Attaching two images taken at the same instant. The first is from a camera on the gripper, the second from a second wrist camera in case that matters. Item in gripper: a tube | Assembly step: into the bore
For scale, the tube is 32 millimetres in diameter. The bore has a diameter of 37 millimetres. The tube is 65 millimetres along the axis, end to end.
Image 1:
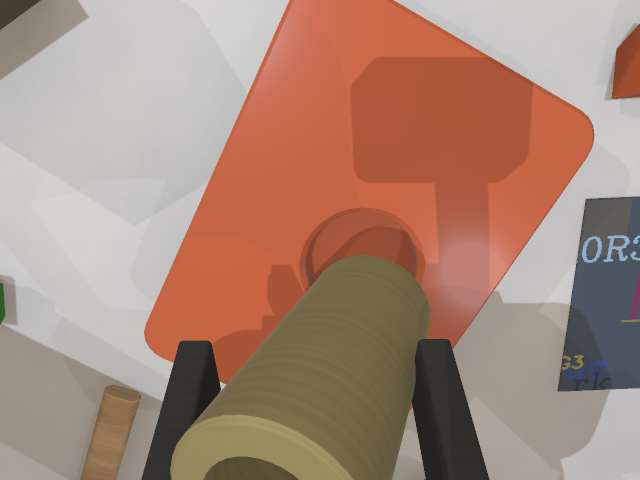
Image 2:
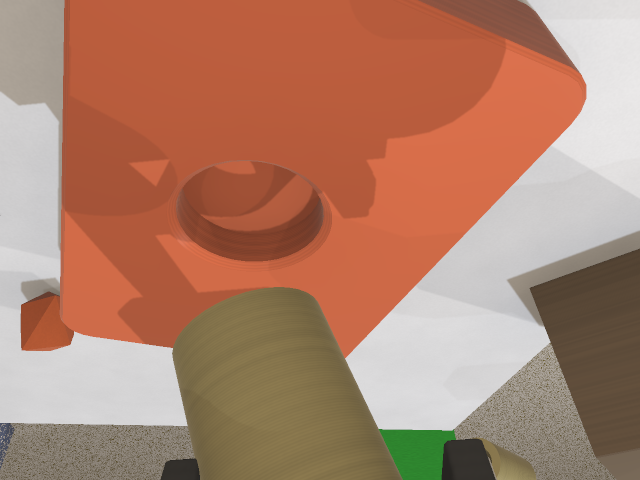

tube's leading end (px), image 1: (368, 312)
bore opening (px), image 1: (362, 268)
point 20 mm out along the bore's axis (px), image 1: (368, 295)
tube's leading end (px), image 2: (250, 337)
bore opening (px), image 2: (250, 222)
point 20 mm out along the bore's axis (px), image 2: (246, 289)
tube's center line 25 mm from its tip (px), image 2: (290, 452)
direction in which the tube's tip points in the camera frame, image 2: [-0.37, -0.70, 0.61]
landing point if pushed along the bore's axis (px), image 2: (256, 224)
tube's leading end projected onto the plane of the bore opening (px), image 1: (358, 265)
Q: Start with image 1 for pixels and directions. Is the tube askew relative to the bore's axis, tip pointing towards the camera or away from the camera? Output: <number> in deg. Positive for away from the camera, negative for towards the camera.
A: 5
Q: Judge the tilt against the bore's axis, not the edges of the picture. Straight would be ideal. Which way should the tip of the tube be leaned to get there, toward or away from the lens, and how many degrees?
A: Toward the lens, 5°
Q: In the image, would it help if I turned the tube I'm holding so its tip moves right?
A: No
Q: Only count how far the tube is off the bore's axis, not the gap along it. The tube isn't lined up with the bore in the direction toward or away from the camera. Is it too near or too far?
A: Too near
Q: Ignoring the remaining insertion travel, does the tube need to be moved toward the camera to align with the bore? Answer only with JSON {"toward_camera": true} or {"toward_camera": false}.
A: {"toward_camera": false}
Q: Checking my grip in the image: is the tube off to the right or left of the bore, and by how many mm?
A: Left, 1 mm
